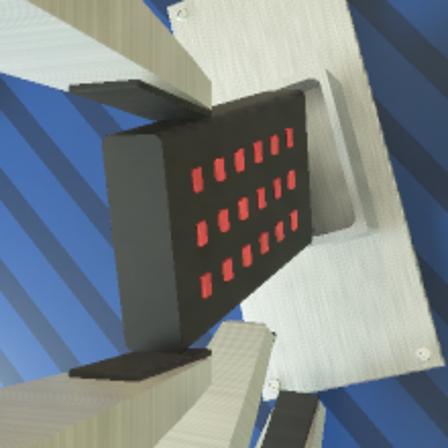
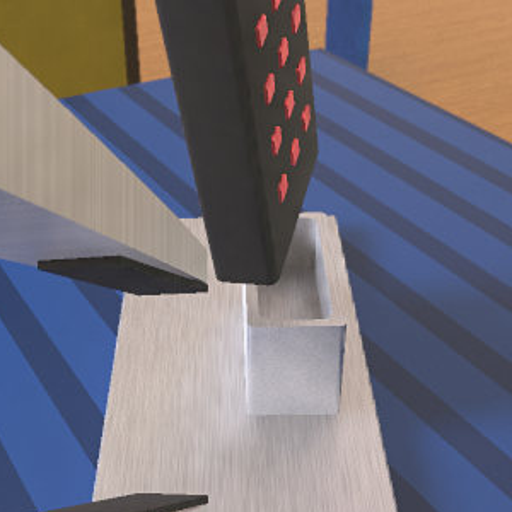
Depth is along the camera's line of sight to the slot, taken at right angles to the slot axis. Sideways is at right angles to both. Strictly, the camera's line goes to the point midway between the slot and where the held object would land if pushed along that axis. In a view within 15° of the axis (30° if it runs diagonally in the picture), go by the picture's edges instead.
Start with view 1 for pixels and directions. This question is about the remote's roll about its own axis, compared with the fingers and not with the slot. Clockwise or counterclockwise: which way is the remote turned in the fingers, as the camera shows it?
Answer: clockwise
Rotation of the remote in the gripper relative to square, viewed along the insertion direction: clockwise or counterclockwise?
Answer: Clockwise
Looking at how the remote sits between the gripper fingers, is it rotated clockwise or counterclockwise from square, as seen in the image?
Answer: Clockwise
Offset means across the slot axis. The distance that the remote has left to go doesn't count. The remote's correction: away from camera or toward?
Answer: Toward the camera.
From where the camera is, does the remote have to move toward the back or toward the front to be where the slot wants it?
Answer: front
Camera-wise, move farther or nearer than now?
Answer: Nearer
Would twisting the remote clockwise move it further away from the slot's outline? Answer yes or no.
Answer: Yes
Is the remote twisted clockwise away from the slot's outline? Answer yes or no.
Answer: Yes
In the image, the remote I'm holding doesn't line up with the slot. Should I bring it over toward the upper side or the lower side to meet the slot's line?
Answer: upper
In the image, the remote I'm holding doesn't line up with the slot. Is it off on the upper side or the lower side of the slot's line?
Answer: lower
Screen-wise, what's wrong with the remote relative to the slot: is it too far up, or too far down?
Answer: It's too far down on the screen.
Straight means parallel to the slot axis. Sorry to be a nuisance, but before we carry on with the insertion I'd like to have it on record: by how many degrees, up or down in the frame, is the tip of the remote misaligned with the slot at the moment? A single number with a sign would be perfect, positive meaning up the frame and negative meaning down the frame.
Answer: +16°
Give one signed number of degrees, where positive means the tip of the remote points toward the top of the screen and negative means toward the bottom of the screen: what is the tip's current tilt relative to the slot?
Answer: 16
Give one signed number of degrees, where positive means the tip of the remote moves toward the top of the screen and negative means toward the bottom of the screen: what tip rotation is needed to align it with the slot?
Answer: -16
